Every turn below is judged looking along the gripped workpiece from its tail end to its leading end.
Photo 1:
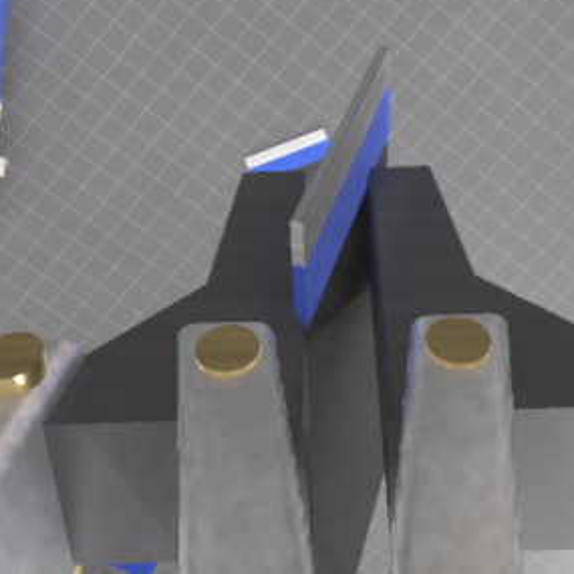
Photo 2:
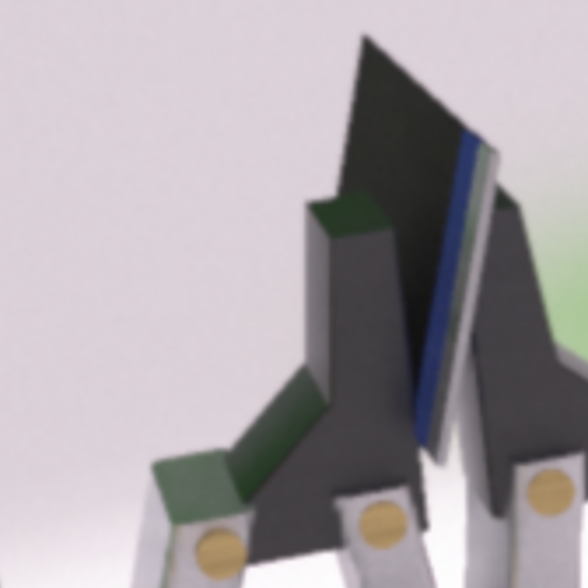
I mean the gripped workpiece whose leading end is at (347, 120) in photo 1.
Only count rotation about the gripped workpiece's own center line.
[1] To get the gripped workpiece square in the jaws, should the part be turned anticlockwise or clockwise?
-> clockwise
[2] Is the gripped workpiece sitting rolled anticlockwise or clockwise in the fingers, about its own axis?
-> anticlockwise
